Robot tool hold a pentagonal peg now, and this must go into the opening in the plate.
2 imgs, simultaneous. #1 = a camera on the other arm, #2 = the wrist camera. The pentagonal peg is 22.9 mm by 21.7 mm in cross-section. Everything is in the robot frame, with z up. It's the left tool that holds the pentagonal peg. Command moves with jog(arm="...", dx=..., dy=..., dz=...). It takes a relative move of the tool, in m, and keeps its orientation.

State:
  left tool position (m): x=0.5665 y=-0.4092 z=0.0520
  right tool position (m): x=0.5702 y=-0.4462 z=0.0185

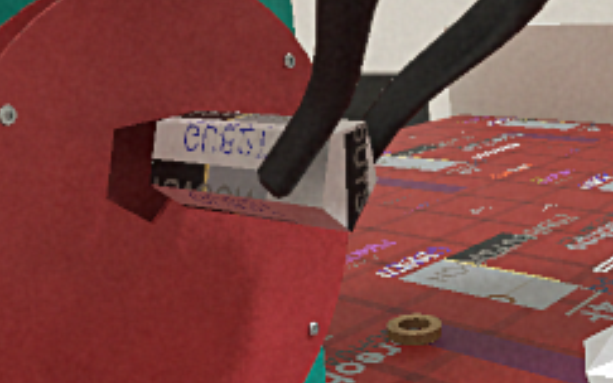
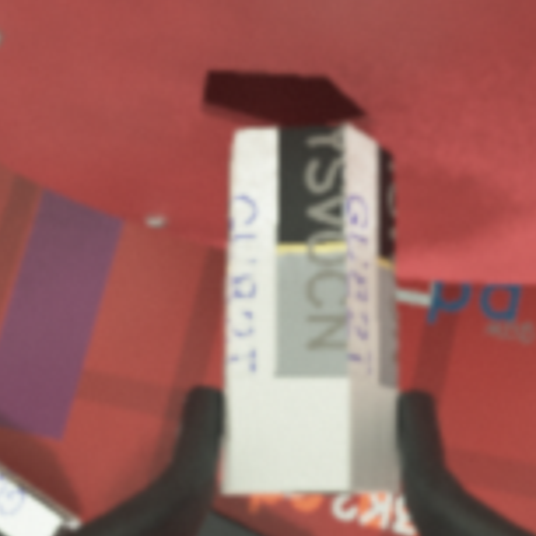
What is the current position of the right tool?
x=0.5702 y=-0.4462 z=0.0185
